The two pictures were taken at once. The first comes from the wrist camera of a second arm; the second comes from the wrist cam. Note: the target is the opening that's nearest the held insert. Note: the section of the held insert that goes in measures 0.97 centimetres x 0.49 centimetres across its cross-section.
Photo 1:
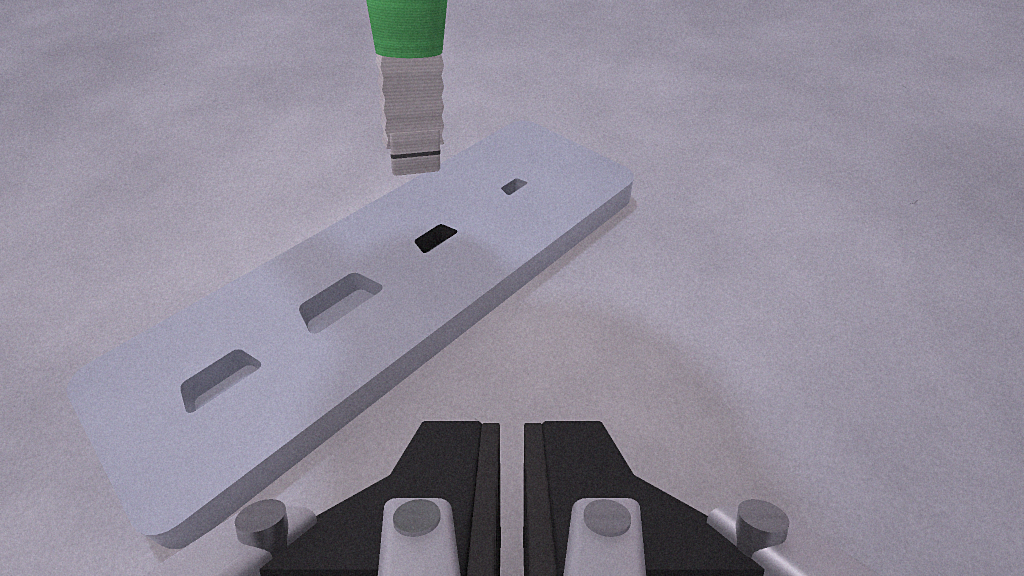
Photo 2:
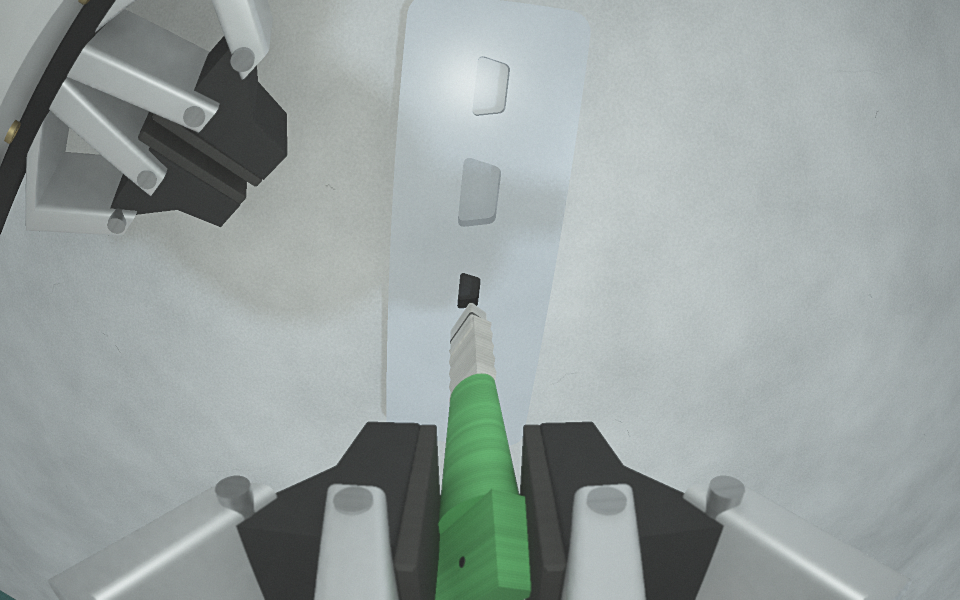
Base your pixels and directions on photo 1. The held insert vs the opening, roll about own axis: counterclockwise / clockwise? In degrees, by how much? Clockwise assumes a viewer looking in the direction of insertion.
clockwise, 23 deg
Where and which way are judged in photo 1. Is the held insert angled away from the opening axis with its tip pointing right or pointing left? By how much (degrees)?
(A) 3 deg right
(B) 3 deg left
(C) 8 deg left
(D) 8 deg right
C
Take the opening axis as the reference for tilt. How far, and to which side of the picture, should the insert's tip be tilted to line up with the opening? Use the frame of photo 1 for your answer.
8° to the right
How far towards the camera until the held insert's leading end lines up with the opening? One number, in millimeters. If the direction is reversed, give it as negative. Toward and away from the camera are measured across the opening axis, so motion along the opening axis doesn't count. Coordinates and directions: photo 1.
-1
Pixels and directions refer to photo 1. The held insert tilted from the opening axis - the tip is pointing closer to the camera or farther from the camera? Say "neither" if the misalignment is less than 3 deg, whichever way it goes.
closer
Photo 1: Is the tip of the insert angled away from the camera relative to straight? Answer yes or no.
no
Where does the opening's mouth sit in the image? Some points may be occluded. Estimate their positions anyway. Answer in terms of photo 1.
[434, 237]
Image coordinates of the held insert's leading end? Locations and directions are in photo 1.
[414, 168]
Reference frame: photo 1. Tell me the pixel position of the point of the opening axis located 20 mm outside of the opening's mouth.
[420, 164]
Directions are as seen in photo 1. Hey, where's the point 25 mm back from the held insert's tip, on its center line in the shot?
[408, 33]
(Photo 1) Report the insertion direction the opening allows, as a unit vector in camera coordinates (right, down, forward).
[0.03, 0.67, 0.74]
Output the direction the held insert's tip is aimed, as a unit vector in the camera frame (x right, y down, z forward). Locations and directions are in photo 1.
[-0.08, 0.79, 0.61]
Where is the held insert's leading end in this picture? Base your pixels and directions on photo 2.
[469, 320]
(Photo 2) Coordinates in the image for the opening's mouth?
[468, 291]
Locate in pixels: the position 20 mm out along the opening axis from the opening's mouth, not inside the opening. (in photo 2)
[468, 327]
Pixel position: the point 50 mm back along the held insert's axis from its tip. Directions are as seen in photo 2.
[478, 525]
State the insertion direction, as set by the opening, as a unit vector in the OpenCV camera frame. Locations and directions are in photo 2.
[-0.02, -0.42, 0.91]
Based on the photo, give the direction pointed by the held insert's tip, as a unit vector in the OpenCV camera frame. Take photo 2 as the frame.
[-0.04, -0.60, 0.80]
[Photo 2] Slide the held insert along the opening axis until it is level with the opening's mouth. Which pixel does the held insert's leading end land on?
[469, 285]
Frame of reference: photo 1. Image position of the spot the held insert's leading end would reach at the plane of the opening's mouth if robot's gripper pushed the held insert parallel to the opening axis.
[428, 241]
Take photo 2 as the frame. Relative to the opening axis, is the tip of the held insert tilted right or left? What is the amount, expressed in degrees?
left, 2 deg
